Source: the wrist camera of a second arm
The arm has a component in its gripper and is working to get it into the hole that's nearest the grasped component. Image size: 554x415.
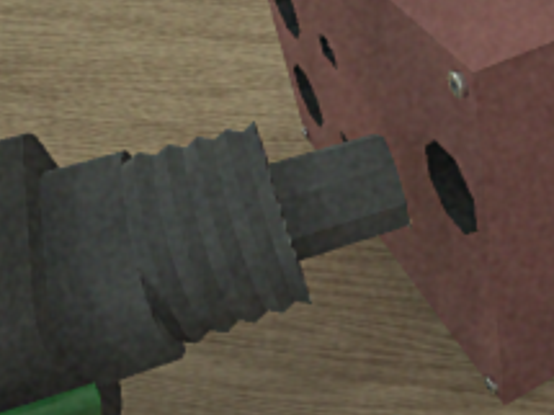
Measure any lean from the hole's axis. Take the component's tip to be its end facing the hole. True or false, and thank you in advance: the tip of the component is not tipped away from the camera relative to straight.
True
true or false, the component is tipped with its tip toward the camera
true
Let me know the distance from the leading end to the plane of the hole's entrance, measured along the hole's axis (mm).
13.7 mm
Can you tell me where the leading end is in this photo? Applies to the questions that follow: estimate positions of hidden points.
[393, 178]
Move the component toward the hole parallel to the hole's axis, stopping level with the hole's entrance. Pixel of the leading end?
[444, 156]
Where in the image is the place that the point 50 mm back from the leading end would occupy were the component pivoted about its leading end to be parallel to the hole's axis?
[179, 271]
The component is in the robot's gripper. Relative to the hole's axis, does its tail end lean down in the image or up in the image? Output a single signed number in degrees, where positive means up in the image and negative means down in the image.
7
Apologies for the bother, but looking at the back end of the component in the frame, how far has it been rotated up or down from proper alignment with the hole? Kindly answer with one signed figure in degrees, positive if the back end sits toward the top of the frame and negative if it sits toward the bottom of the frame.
+7°
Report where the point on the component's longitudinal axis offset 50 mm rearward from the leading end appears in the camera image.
[172, 245]
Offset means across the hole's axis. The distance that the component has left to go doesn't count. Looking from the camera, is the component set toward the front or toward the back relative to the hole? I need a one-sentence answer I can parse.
It is set toward the front.
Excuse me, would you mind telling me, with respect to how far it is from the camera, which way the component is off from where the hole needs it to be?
Too near the camera
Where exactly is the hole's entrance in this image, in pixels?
[450, 188]
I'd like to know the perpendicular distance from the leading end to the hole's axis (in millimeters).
9.7 mm
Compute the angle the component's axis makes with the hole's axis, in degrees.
10°
